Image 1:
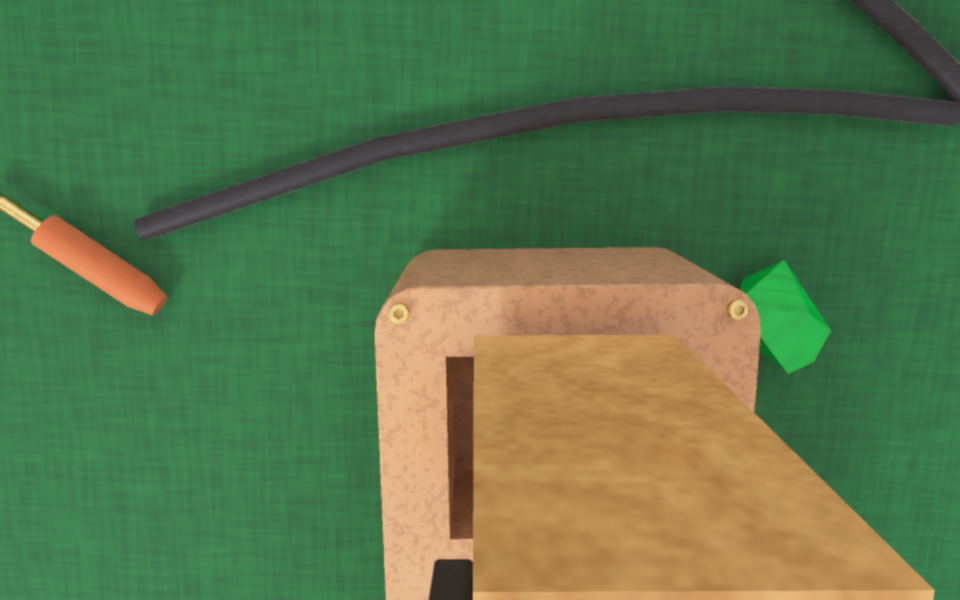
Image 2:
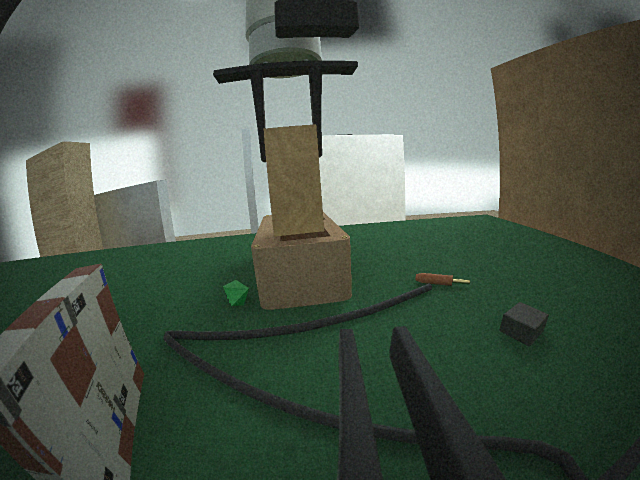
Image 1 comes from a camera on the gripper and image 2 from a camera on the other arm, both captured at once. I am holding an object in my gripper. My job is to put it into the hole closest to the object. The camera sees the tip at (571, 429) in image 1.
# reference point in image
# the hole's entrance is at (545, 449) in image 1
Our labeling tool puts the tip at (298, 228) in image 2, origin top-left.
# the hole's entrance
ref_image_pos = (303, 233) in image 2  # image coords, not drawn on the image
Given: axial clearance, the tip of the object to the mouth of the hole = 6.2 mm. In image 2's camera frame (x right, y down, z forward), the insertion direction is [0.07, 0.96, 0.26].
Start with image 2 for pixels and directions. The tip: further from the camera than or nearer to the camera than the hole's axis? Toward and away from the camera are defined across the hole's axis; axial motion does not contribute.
Nearer

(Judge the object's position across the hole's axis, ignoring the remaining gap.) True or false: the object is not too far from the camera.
True

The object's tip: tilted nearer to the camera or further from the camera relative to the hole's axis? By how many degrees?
0°
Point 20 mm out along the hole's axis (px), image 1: (554, 491)
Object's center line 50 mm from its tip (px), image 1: (616, 563)
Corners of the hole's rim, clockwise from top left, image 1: (445, 356), (646, 354), (639, 537), (449, 539)
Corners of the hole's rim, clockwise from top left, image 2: (280, 230), (323, 226), (330, 236), (280, 241)
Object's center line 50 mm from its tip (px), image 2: (292, 172)
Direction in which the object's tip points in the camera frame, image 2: [0.08, 0.96, 0.25]
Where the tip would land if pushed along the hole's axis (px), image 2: (298, 235)
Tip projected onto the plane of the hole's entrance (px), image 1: (568, 418)

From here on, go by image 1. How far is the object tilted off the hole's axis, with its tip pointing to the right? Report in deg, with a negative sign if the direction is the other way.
0

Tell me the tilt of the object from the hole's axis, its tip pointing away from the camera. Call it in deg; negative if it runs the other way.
0
